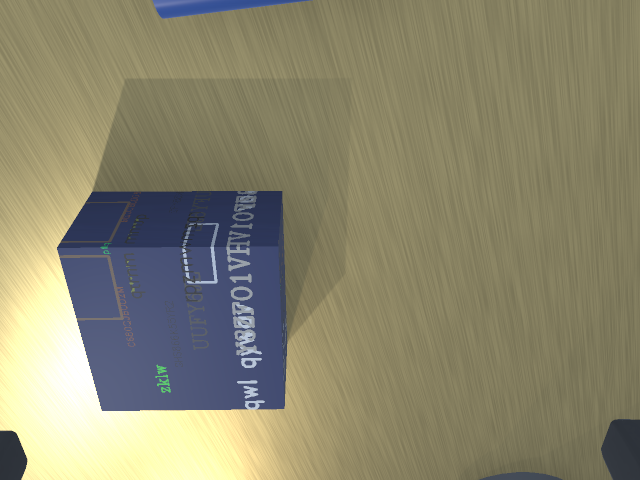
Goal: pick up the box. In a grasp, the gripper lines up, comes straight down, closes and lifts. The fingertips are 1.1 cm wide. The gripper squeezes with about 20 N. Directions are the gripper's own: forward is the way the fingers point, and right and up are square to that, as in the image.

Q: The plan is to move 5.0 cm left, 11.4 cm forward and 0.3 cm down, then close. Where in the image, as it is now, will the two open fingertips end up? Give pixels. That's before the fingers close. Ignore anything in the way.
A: [10, 173] and [316, 169]

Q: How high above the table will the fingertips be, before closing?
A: 1.8 cm

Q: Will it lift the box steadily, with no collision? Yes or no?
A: No
